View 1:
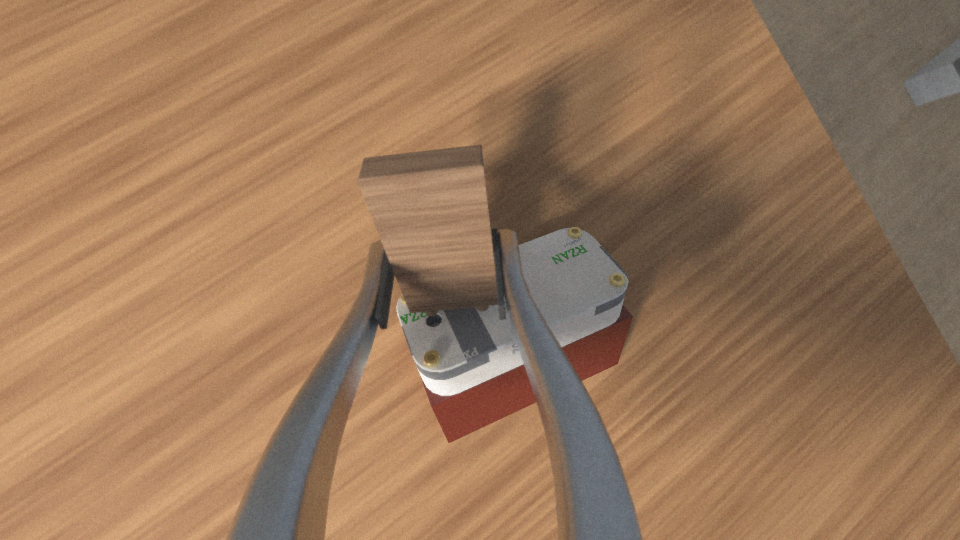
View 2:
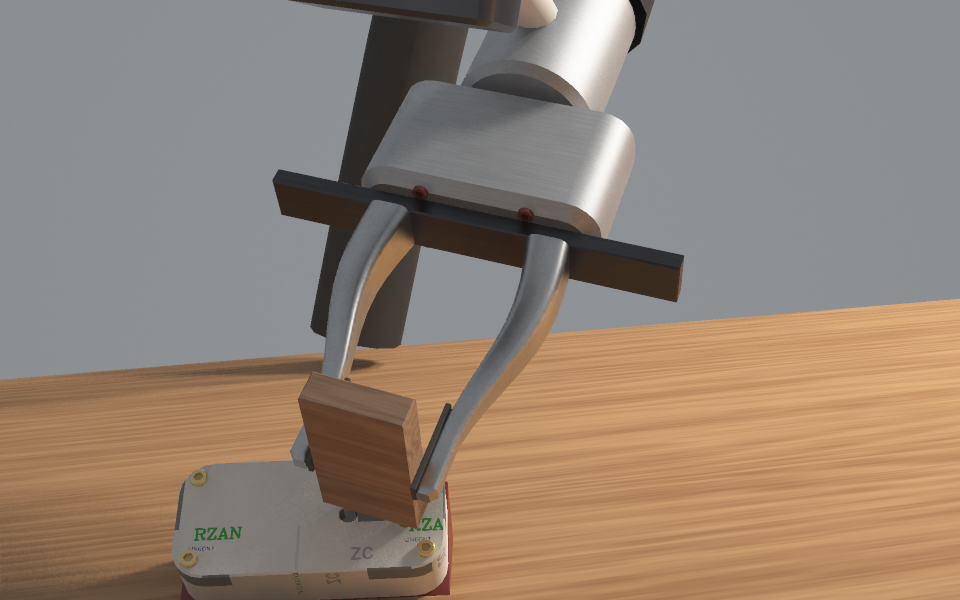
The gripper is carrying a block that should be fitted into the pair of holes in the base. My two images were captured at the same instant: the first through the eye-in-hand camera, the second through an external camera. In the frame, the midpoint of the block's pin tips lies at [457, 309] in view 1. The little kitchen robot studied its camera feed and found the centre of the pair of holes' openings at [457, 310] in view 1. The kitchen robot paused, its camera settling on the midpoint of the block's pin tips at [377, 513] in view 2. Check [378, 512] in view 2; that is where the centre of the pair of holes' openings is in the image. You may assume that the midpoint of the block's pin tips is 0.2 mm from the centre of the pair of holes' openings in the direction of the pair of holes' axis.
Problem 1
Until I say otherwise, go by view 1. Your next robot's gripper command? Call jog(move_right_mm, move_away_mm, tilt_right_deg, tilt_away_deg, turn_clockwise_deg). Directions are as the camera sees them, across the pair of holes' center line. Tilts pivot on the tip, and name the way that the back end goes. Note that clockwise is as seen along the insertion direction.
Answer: jog(0.1, -0.3, 0, 0, -21)
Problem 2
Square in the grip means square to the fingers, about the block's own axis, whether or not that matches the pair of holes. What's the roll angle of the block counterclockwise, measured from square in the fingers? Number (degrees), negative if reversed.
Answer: 0
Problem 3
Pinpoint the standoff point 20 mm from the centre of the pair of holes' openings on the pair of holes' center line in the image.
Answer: [448, 271]
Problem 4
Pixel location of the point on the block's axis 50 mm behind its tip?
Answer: [427, 189]
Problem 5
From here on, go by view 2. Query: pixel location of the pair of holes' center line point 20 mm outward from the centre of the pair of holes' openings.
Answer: [371, 476]
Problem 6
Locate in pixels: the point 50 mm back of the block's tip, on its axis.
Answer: [359, 416]
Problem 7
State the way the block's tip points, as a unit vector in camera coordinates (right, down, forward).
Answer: [0.03, 0.63, 0.78]
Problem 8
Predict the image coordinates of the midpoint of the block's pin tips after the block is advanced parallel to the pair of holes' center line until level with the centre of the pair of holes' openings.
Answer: [378, 513]
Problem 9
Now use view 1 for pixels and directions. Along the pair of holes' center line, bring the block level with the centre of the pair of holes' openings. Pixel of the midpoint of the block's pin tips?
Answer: [457, 309]
